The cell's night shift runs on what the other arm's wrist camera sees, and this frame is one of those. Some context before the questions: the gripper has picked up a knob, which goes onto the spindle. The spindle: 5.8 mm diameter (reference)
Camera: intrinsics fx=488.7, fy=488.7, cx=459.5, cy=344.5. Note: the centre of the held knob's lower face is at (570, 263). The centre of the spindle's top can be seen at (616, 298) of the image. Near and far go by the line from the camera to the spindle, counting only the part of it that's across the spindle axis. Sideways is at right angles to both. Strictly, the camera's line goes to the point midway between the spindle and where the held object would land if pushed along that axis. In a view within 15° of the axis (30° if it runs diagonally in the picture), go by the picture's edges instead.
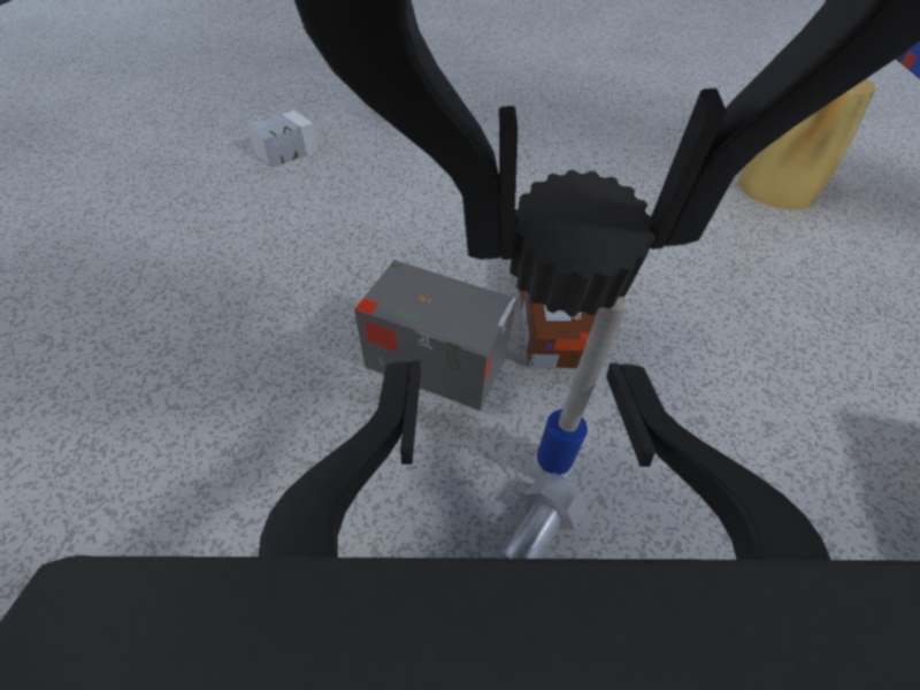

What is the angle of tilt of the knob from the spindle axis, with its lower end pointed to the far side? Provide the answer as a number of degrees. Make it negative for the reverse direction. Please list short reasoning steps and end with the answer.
Lower end at (570, 263)
10 mm back along its center line: (580, 232)
If it were straight, that would be at (581, 224)
The difference has a component of 6.9 px to the near side
At about 3.03 px/mm, that's 6.9 / 3.03 = 2.3 mm
Its tail end leans asin(2.3 / 10) = 13° that way, so its lower end points to the far side
=> 13
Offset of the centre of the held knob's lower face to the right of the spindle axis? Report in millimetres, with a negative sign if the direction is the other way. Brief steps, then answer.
Lower end at (570, 263), spindle at (616, 298)
Gap along the axis ≈ 6.7 mm
Pushed straight on, it lands at (564, 286)
Its miss has a component of 53.4 px left
Scale that way ≈ 4.61 px/mm
Offset = 53.4 / 4.61 = 11.6 mm
=> -11.6
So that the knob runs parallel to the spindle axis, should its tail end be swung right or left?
Left
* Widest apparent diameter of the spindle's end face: 19 px
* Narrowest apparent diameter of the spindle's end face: 12 px
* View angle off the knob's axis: 38°
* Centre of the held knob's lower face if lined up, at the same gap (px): (625, 275)
